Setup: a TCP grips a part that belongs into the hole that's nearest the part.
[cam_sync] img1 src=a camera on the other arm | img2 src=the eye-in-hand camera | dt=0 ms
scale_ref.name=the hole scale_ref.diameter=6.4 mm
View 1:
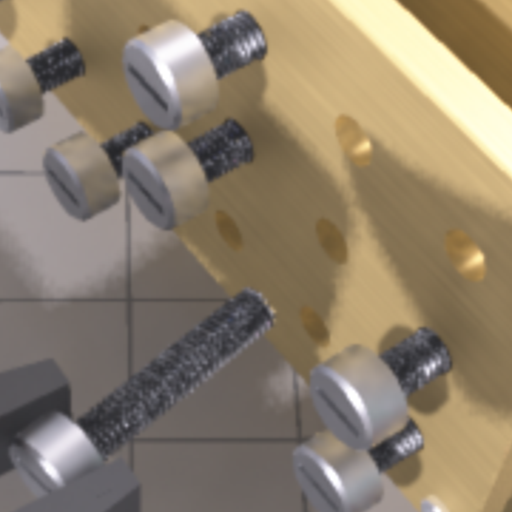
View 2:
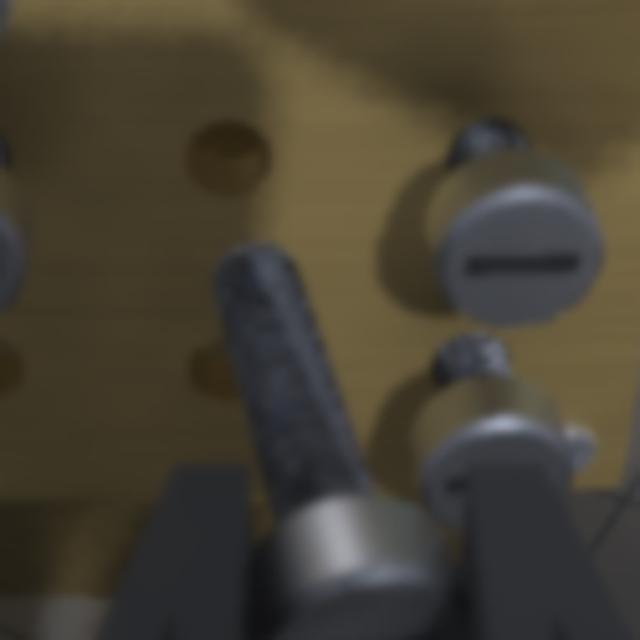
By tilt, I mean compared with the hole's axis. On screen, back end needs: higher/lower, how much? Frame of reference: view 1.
Higher, 7°
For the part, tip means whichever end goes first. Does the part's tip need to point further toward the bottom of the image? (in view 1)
Yes
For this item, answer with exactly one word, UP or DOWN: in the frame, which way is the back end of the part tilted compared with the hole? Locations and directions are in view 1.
DOWN
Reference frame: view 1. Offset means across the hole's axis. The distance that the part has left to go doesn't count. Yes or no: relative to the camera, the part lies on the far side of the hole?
Yes
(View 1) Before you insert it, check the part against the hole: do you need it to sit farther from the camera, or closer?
Closer
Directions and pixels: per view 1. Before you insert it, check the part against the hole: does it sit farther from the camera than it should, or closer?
Farther
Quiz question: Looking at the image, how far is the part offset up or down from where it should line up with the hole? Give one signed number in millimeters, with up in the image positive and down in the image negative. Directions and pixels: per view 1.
-2.3 mm
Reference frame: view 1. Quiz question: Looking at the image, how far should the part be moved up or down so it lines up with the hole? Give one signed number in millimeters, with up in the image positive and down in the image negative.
+2.3 mm
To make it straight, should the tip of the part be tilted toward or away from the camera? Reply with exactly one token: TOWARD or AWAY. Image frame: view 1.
TOWARD
